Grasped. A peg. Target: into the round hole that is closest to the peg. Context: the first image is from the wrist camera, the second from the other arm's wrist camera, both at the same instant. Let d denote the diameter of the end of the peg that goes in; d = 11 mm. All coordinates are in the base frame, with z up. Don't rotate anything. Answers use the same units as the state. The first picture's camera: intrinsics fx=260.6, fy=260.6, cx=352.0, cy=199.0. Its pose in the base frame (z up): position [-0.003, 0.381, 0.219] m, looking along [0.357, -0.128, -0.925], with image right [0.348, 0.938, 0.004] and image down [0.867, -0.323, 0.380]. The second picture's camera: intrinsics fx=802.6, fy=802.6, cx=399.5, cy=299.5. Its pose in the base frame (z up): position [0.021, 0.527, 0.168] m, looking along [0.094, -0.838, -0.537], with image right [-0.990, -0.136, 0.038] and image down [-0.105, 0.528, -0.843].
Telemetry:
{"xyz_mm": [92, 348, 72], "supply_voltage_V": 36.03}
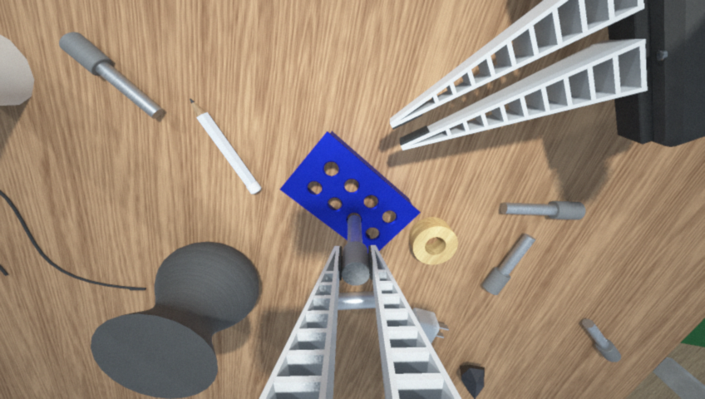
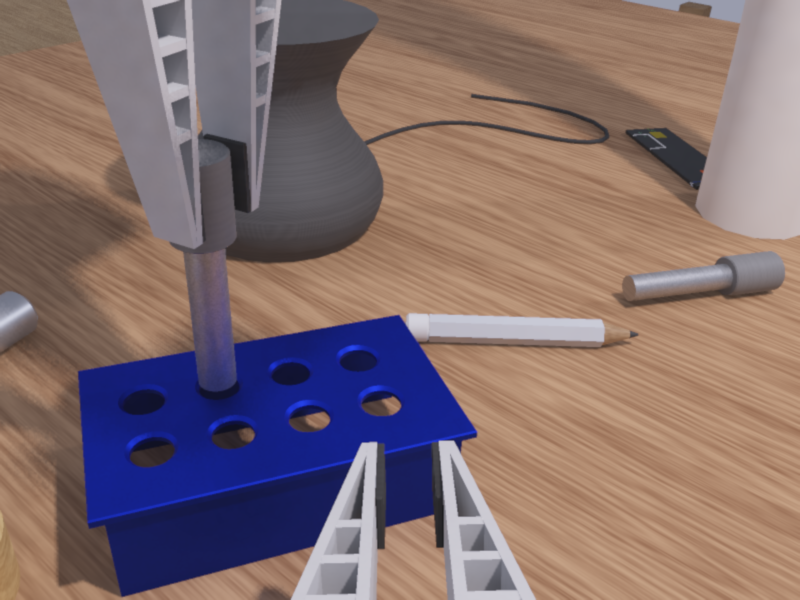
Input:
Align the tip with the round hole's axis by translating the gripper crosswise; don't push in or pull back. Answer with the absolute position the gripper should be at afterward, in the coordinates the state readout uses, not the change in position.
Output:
[92, 348, 72]
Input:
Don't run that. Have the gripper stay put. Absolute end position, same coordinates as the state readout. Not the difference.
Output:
[92, 348, 72]
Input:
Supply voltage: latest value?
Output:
36.03 V
